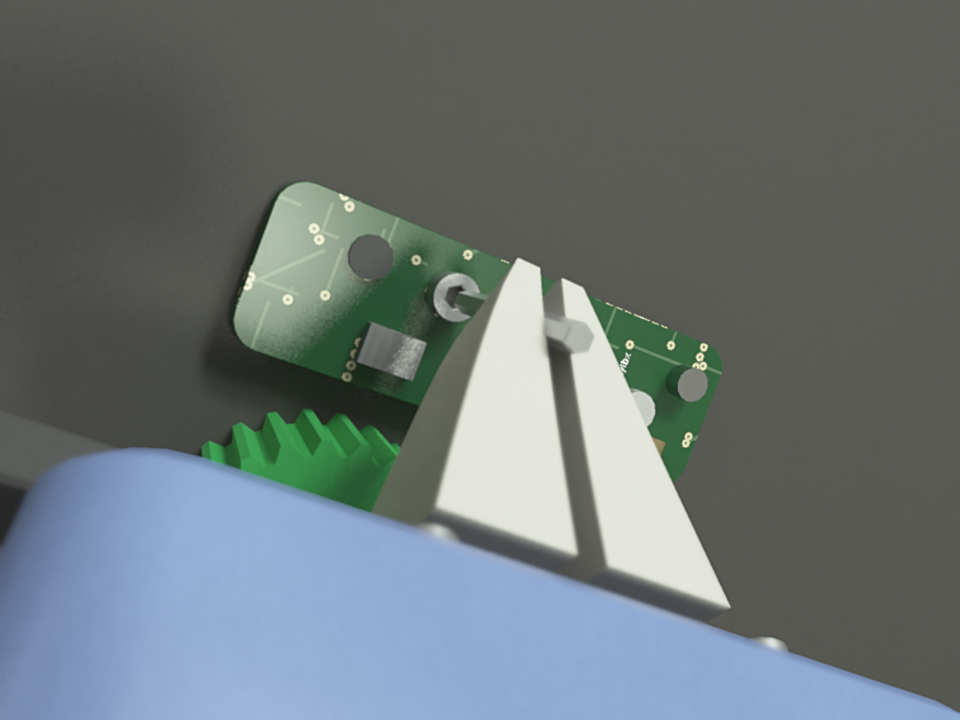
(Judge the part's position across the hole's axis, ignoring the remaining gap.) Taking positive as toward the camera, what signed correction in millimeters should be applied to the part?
-0.7 mm
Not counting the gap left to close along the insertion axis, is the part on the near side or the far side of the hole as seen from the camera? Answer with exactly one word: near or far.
near
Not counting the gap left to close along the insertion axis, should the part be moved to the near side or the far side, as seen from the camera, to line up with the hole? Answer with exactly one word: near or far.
far
